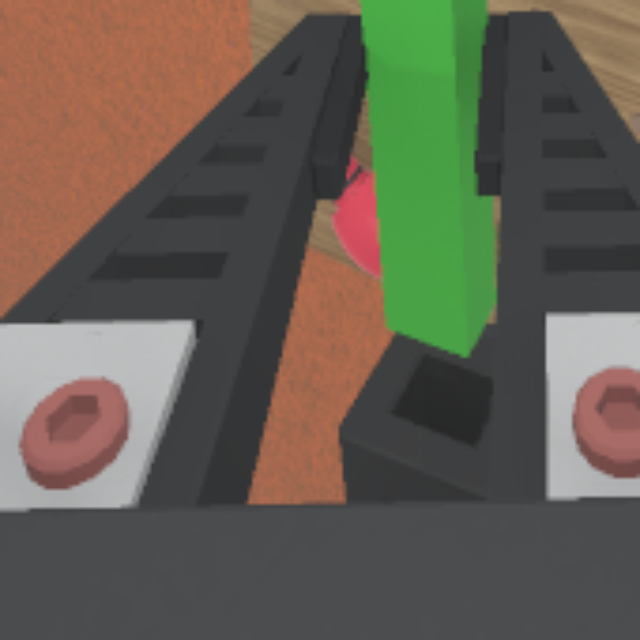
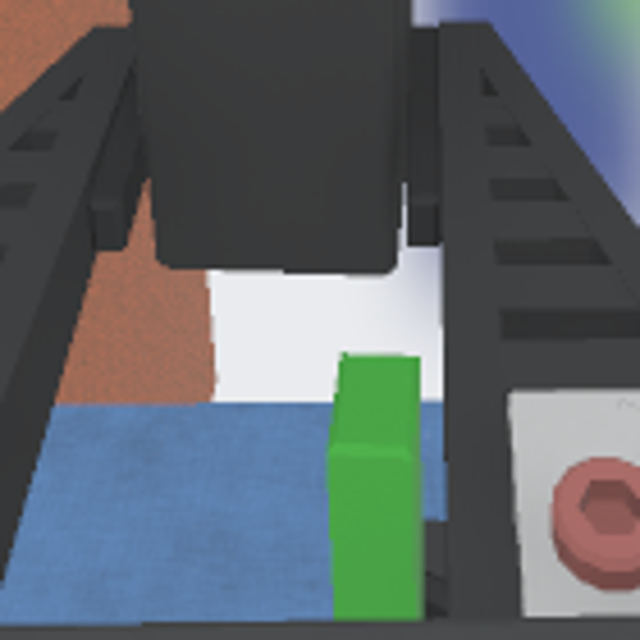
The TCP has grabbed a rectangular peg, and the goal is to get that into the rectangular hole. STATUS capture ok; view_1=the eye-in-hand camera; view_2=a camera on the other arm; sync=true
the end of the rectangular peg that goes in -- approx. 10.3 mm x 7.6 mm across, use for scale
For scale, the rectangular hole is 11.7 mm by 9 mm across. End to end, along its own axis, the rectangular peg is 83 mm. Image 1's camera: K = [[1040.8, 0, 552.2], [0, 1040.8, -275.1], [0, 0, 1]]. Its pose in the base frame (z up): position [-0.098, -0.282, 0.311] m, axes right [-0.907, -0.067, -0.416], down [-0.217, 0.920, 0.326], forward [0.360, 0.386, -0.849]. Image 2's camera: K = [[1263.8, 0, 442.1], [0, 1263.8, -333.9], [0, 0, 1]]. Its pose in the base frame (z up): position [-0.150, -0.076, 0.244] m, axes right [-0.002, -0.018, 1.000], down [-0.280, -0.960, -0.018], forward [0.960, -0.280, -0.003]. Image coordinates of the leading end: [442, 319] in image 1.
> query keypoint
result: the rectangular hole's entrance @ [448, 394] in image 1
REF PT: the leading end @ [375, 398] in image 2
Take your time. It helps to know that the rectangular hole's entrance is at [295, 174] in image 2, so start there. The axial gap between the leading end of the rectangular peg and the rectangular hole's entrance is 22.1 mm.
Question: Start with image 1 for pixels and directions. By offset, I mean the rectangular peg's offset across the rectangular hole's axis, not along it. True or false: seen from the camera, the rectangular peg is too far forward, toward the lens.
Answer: True

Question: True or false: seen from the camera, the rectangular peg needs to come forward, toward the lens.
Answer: False

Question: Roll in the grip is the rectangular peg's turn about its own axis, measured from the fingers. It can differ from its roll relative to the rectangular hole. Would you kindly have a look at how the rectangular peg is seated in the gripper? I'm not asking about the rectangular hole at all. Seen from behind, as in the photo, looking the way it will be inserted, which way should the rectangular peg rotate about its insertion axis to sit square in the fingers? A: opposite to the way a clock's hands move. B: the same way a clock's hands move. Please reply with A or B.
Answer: A

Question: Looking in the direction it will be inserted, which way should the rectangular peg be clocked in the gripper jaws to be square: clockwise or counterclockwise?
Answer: Counterclockwise

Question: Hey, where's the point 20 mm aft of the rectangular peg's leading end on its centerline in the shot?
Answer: [434, 182]

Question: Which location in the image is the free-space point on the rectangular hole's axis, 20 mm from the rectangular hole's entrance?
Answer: [442, 277]

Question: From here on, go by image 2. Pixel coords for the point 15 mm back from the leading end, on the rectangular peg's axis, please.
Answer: [378, 512]

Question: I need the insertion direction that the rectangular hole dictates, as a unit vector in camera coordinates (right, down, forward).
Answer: [0.00, -0.93, -0.36]

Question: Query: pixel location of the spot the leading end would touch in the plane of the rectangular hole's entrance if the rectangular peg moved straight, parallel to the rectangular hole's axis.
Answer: [369, 208]

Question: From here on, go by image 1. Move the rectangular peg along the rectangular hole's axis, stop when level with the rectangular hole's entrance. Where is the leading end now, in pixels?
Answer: [449, 454]

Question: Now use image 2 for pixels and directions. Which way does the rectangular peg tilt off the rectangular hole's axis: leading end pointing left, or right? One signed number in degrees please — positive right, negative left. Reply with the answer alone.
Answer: 0
